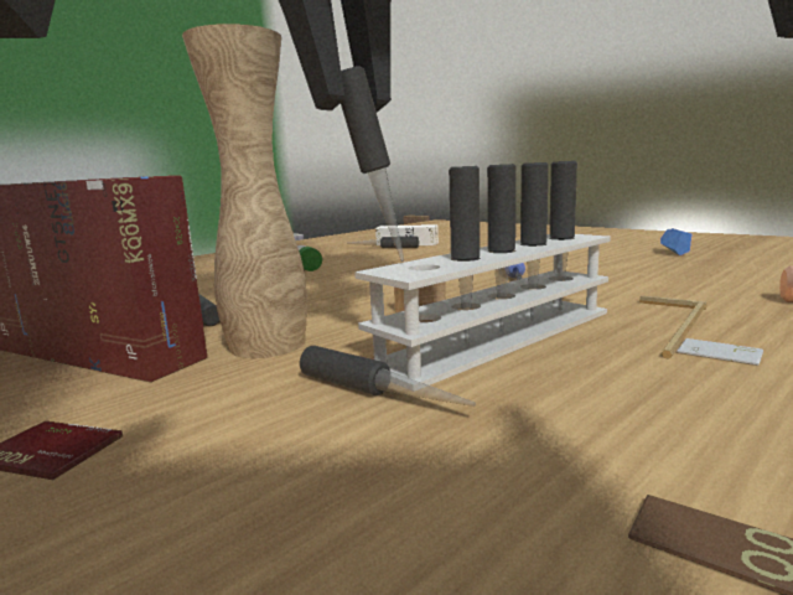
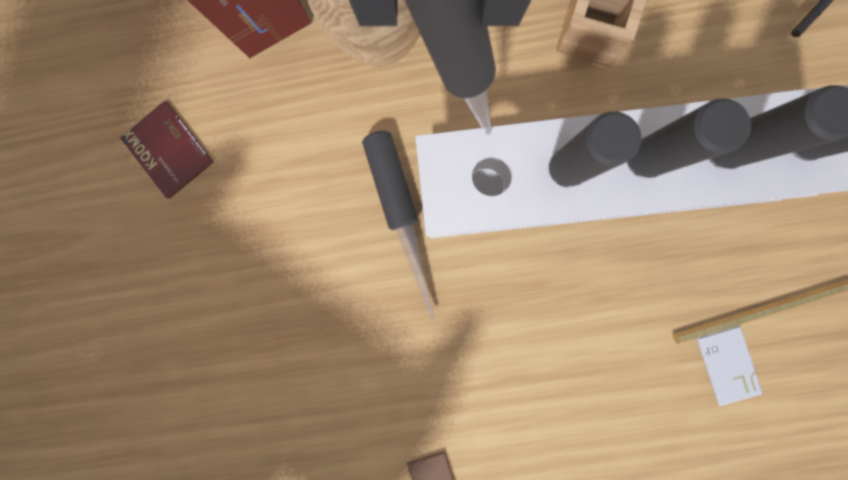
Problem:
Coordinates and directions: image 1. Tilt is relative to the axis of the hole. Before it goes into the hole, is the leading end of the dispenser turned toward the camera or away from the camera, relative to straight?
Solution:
away
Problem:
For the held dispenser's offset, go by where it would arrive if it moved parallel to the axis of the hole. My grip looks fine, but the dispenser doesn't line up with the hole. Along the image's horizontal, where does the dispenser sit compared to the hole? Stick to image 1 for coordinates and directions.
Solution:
To the left of it.
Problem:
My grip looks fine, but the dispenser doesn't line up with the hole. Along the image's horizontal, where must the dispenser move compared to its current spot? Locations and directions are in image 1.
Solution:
To the right of it.
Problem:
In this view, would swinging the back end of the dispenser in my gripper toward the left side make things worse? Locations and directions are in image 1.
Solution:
Yes
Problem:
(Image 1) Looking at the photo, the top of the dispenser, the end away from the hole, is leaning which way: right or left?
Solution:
left
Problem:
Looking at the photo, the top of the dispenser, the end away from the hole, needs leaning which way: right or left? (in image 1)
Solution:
right
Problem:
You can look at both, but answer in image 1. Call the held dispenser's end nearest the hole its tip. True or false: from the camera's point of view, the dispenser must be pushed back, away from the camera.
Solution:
False
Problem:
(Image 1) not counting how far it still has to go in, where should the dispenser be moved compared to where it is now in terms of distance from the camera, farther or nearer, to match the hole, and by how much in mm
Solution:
nearer, 9.6 mm
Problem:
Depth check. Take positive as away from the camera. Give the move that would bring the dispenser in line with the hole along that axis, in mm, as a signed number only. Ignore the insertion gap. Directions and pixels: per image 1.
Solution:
-9.6
